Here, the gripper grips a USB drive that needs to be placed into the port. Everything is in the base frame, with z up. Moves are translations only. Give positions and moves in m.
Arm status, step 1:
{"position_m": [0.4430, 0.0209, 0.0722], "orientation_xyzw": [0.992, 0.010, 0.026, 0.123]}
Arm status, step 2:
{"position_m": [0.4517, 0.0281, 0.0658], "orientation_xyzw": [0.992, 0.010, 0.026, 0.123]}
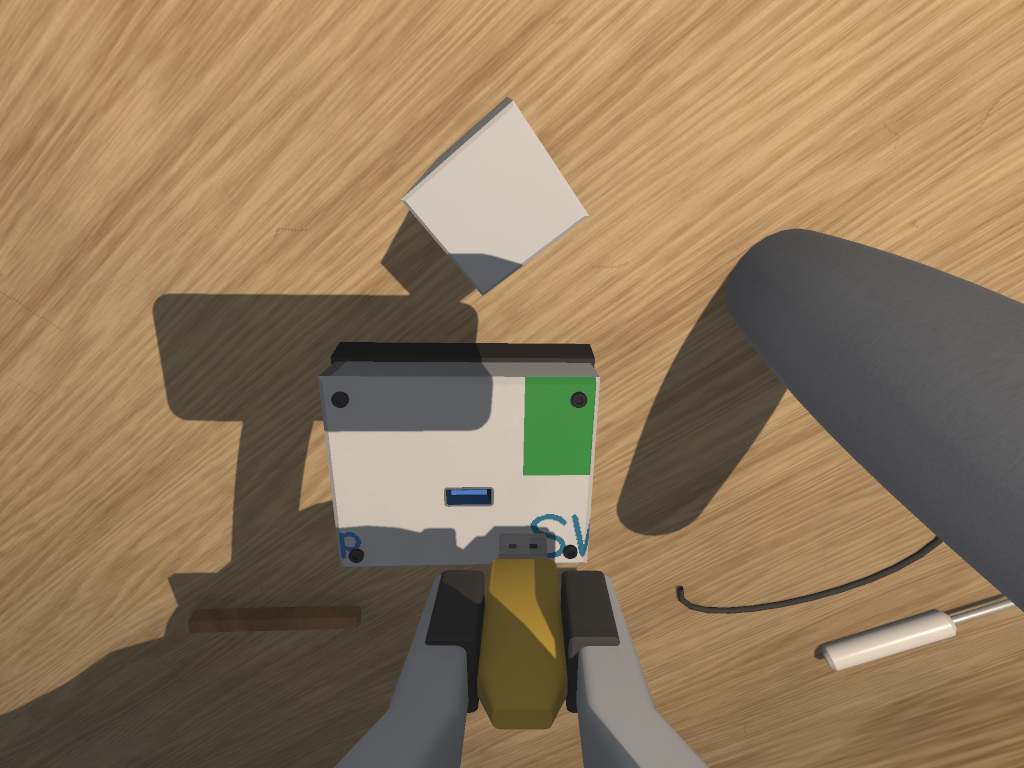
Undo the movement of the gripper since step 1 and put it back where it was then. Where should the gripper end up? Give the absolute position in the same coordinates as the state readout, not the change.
[0.4430, 0.0209, 0.0722]
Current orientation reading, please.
[0.992, 0.010, 0.026, 0.123]
